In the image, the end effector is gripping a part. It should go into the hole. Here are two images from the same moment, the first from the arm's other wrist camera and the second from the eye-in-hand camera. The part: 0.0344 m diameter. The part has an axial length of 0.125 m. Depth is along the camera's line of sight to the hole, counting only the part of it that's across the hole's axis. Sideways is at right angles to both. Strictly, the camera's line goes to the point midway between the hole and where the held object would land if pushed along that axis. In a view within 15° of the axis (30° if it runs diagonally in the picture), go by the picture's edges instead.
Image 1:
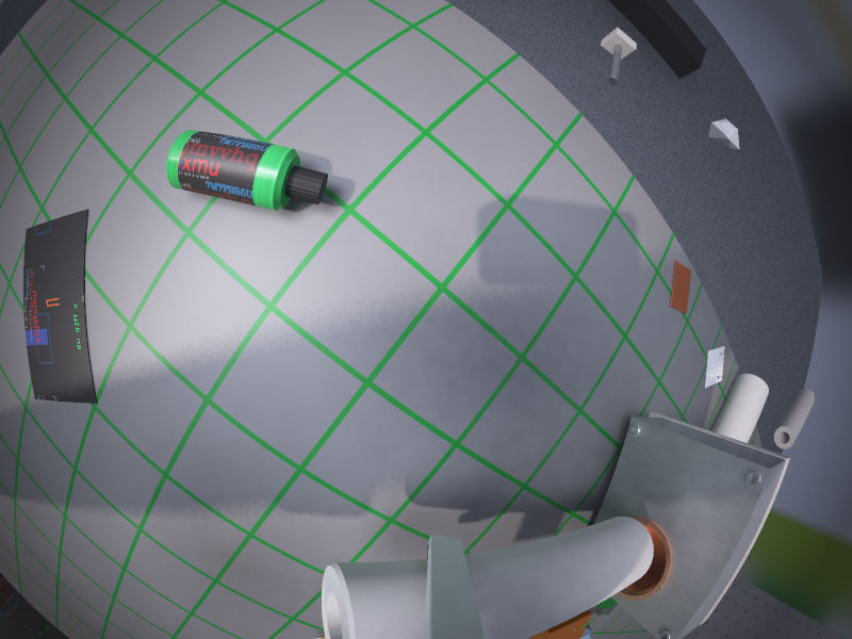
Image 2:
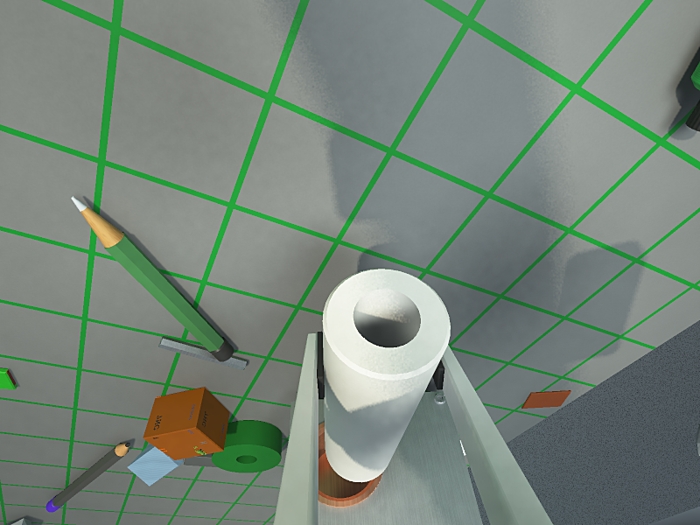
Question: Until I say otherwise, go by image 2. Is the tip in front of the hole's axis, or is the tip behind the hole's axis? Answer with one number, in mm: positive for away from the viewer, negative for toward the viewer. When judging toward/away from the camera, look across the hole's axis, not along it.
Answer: 0.7
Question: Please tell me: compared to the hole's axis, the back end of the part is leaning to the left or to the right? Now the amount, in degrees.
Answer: 3° right
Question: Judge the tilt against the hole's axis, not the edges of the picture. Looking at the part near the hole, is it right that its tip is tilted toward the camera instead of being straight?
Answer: No
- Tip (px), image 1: [621, 550]
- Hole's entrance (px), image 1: [633, 559]
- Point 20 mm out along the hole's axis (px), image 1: [606, 568]
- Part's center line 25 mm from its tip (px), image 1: [589, 565]
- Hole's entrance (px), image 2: [341, 458]
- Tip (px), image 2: [358, 444]
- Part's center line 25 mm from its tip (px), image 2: [362, 429]
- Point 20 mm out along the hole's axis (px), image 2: [340, 442]
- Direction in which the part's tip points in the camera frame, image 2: [-0.04, 0.62, 0.78]
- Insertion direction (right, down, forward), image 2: [0.01, 0.74, 0.67]
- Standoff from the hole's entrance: 15.3 mm
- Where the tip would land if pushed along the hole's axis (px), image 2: [358, 456]
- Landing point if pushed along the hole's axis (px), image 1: [640, 544]
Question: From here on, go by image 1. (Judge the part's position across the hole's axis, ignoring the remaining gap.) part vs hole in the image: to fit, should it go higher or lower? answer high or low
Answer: low
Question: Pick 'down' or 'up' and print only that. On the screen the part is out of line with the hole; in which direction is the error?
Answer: up
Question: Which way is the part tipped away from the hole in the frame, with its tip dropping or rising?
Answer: rising
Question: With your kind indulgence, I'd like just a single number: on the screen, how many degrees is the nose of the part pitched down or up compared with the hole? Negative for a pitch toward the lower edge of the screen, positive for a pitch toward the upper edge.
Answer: +5°
